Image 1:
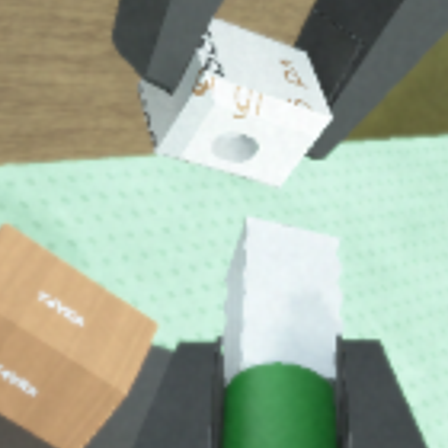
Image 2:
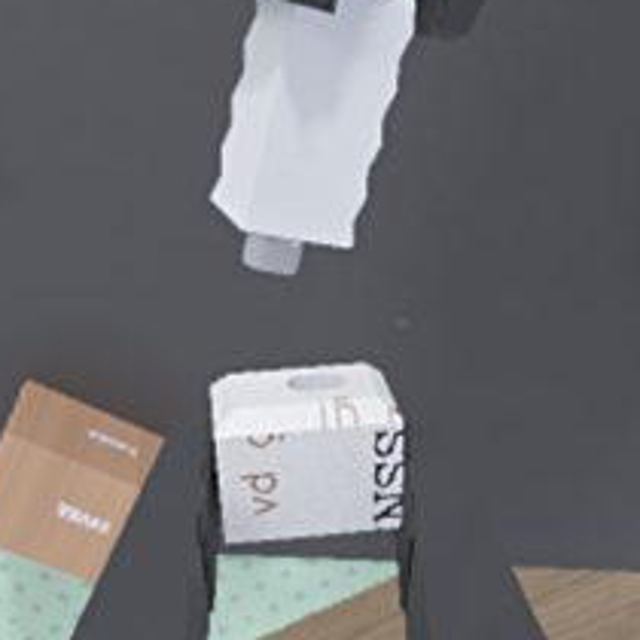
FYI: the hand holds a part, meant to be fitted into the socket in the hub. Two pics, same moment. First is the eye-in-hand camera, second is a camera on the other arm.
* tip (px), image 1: (281, 235)
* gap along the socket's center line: 14 mm
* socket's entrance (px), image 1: (234, 147)
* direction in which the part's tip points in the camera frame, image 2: [-0.26, 0.86, 0.45]
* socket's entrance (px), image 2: (315, 382)

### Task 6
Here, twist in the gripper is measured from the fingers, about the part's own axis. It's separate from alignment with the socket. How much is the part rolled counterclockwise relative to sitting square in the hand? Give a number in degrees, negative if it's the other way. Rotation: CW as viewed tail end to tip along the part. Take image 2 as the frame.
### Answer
-17
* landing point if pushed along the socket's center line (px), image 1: (256, 162)
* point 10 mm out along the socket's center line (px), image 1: (251, 200)

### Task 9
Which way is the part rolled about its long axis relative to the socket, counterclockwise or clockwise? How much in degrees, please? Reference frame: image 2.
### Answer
15° counterclockwise
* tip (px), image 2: (269, 266)

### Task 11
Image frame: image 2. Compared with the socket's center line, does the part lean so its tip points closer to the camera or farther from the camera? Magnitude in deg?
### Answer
1° closer

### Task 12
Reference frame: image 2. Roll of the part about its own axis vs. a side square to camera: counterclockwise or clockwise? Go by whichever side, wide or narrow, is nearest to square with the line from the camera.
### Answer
counterclockwise
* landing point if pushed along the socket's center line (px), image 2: (276, 380)

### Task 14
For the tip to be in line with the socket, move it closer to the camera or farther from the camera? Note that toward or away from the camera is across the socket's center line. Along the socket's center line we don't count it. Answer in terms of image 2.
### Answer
closer
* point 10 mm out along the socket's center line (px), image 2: (312, 299)
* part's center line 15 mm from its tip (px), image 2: (303, 128)

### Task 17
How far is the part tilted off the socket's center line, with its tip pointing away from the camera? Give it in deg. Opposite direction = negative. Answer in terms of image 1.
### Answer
12

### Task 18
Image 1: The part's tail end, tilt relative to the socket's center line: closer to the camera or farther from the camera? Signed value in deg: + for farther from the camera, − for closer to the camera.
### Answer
-12
